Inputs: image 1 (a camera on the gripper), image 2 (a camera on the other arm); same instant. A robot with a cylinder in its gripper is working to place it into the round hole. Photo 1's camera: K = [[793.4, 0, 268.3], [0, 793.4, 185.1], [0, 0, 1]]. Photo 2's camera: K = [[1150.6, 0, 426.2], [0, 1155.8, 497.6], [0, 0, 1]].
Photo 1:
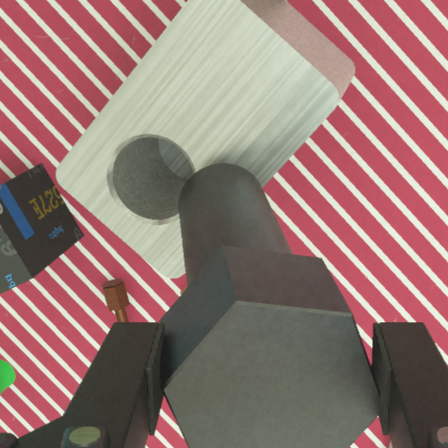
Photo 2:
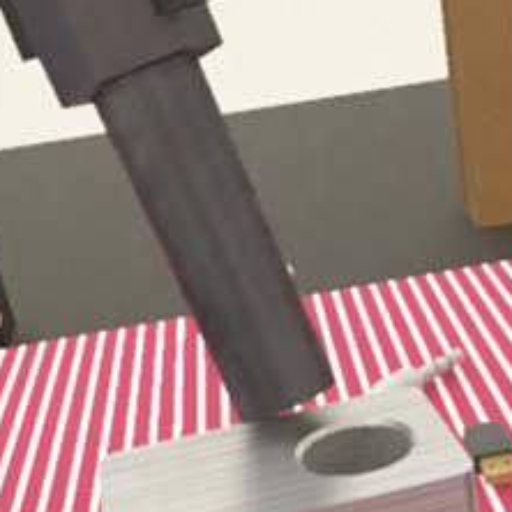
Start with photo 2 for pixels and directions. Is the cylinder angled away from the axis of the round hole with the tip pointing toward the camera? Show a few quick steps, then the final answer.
If it were straight, the cylinder would be seen about 66° from end-on
It's seen about 80° from end-on
Its rear end leans 80 - 66 = 14° away from the camera, so its tip points toward the camera
=> Yes
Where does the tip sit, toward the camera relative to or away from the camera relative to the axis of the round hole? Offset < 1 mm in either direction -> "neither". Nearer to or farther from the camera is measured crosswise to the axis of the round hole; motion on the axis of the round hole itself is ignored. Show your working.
Photo 2: tip at [288, 400], round hole at [355, 445]
Photo 1: tip at [222, 205], round hole at [151, 180]
Let g be the gap along the axis, d the offset away from photo 2's camera, and s the offset to the right in photo 2
s ≈ -15.4 mm
In photo 2 it looks 15.1 mm out along the axis: 0.89 g + 0.45 d + 0.01 s = 15.1
In photo 1 it looks 20.8 mm across the axis (down is positive): 1.0 d + 0.04 s = 20.8
Solving: g = 6.3 mm, d = 21.4 mm
=> Away
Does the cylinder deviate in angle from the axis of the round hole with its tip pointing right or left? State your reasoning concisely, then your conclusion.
Tip at [288, 400]
50 mm back along its center line: [209, 223]
If it were straight, that would be at [252, 217]
The difference has a component of 45.3 px left
At about 3.98 px/mm, that's 45.3 / 3.98 = 11.4 mm
Its rear end leans asin(11.4 / 50) = 13° that way, so its tip points right
=> Right
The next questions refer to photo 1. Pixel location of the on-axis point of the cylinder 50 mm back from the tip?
[238, 264]
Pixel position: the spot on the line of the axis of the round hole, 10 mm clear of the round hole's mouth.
[141, 188]
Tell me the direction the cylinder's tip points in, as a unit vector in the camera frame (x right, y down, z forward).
[-0.14, -0.29, 0.95]
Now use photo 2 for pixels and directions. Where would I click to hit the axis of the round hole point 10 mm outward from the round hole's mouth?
[350, 410]
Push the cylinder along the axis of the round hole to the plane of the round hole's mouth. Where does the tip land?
[292, 421]
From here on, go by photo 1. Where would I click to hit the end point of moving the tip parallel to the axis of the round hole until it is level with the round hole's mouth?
[226, 199]
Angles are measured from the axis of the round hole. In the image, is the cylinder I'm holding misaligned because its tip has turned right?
No
